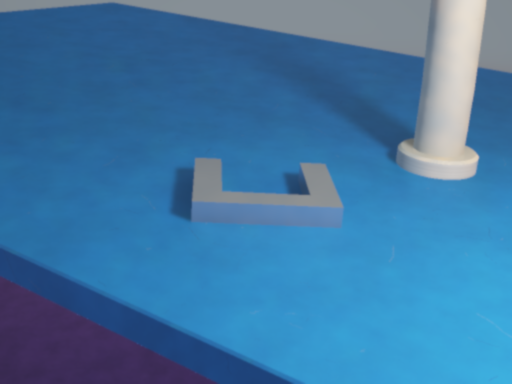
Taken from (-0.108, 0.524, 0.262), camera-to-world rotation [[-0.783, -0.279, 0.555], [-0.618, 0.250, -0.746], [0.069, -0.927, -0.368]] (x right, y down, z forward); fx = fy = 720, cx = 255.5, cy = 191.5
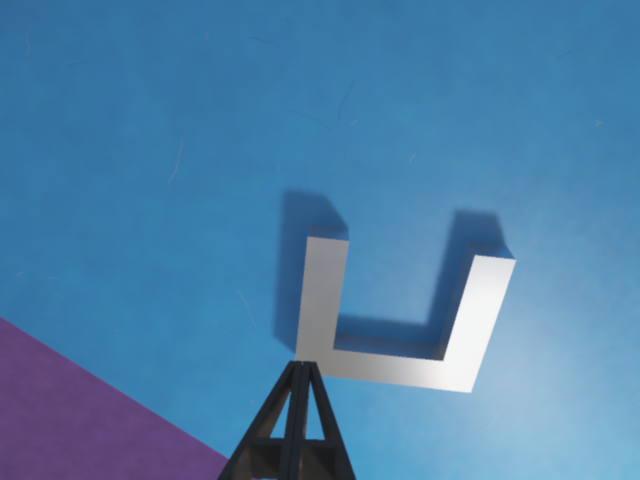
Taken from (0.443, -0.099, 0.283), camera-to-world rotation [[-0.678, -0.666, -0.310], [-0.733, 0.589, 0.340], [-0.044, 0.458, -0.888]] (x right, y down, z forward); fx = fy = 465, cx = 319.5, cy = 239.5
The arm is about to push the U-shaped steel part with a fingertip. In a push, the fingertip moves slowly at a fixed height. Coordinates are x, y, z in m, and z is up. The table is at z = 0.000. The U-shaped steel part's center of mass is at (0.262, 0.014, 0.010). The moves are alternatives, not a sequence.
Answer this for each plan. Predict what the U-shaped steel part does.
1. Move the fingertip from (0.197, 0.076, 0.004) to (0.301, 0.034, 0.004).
It slides, and turns clockwise by about 35° (seen from above).
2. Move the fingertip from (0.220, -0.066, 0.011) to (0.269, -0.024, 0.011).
It slides, and turns counterclockwise by about 15° (seen from above).
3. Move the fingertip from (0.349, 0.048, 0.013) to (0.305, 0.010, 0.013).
It slides, and turns clockwise by about 10° (seen from above).
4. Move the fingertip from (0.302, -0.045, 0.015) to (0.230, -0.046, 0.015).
It slides, and turns clockwise by about 20° (seen from above).
